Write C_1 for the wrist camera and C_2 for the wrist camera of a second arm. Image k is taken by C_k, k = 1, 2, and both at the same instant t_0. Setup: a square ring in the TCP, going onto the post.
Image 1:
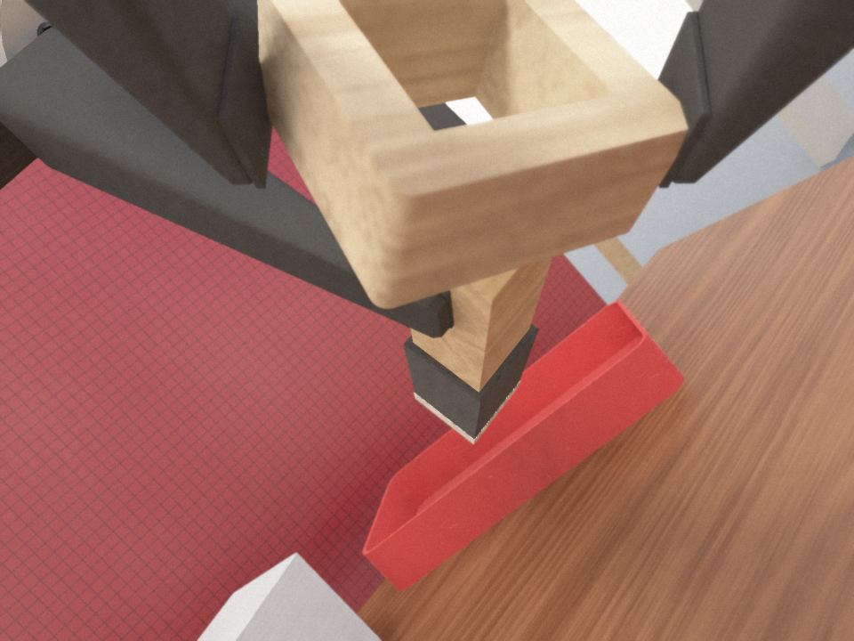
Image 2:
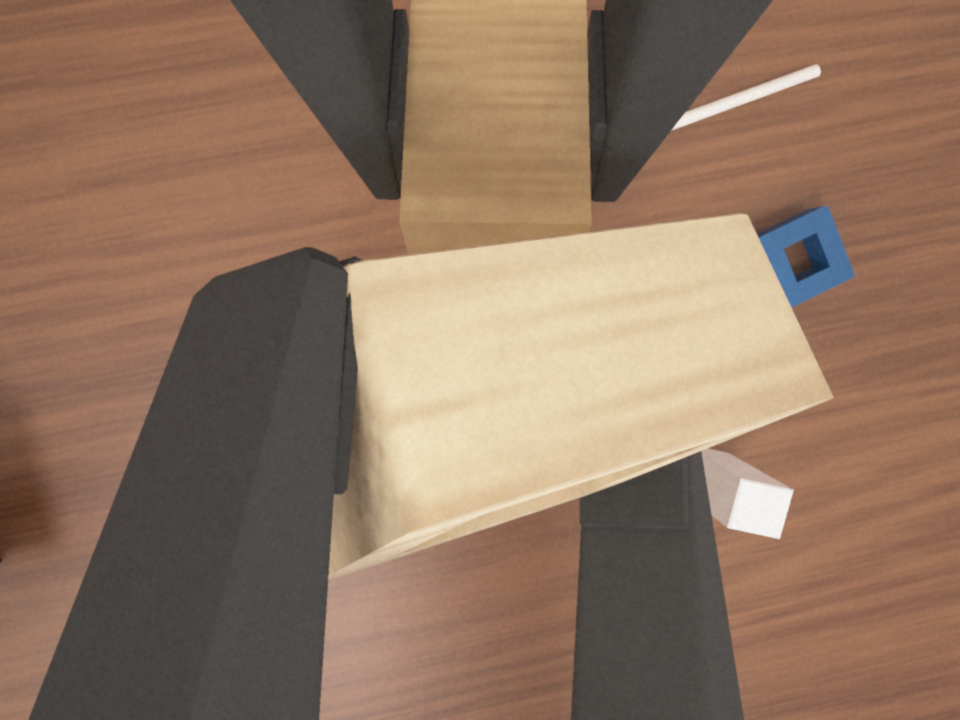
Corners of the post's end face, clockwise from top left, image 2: [399, 222], [591, 224], [570, 291], [417, 289]
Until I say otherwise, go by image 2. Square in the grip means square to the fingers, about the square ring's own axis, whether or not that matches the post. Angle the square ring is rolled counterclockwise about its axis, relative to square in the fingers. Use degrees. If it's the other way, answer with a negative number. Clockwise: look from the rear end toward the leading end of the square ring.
30
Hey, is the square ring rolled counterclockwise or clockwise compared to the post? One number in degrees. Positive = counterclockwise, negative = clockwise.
-24
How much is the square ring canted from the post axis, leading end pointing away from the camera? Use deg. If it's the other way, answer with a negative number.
0
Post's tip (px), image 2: [494, 260]
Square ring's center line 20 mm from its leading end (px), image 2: [539, 490]
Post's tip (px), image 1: [479, 217]
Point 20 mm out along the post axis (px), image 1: [484, 152]
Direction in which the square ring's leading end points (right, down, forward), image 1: [-0.18, 0.57, 0.80]
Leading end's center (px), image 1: [444, 164]
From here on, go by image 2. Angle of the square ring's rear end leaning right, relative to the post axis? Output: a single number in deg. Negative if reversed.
20
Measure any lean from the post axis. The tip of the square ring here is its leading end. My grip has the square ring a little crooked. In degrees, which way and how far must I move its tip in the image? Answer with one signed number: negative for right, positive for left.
-20°
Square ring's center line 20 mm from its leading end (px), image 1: [473, 56]
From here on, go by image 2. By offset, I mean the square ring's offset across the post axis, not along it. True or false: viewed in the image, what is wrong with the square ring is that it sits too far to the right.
False
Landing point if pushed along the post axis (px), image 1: [445, 202]
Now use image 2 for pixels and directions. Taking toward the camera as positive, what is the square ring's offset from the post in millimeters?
6.9 mm
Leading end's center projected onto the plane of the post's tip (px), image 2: [484, 239]
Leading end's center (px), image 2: [483, 331]
